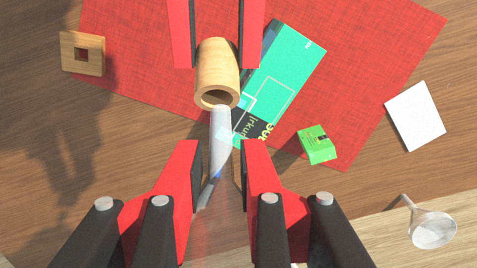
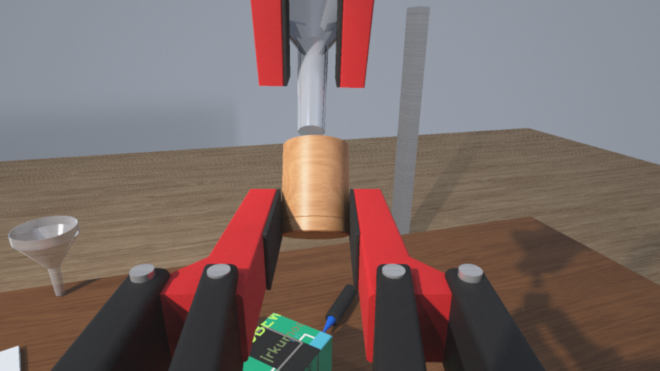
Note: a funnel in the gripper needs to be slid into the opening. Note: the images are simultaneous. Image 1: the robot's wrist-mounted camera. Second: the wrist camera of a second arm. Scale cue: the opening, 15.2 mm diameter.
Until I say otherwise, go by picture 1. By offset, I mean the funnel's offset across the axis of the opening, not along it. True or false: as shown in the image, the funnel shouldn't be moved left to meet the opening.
False
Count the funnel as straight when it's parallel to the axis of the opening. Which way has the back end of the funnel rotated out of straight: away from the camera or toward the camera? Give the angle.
Away from the camera, 5.5°
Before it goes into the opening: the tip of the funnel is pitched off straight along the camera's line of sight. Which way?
Toward the lens
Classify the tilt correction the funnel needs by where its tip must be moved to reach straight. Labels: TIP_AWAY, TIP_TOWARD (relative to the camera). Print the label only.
TIP_AWAY
